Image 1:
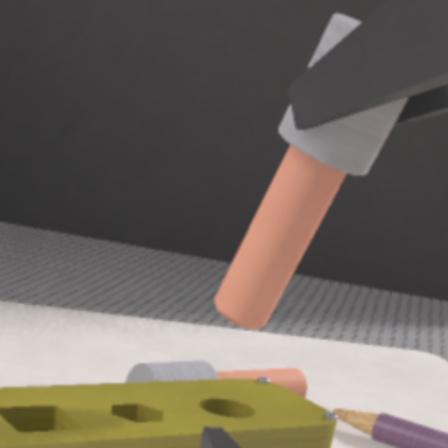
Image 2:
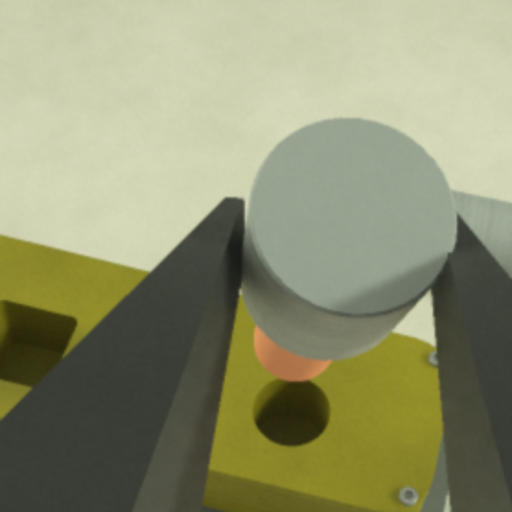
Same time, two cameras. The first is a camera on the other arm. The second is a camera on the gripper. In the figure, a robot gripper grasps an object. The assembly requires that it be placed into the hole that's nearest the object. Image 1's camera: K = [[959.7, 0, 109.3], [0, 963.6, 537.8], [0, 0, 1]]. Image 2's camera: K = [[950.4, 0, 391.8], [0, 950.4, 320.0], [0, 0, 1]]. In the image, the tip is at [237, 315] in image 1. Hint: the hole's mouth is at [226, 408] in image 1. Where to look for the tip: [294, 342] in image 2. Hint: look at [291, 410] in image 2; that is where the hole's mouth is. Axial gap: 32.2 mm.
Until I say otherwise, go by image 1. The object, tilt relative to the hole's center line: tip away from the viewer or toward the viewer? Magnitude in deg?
9.2° away
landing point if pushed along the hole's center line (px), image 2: [289, 403]
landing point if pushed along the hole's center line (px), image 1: [221, 406]
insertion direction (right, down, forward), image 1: [-0.12, 0.89, 0.44]
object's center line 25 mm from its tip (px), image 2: [305, 318]
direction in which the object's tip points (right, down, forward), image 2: [-0.19, 0.22, 0.96]
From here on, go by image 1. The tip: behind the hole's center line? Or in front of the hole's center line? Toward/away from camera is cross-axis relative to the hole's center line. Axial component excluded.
behind
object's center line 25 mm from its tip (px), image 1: [272, 249]
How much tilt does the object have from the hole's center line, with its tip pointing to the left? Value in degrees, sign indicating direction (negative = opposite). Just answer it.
+16.5
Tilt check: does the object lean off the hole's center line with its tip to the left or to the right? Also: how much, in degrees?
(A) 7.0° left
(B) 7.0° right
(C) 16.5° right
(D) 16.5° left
D
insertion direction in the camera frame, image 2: [-0.13, 0.52, 0.84]
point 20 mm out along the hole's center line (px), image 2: [294, 374]
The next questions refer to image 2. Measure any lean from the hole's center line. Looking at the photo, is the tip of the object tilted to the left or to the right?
To the left.
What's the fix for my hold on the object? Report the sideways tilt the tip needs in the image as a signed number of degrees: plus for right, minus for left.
4.5°
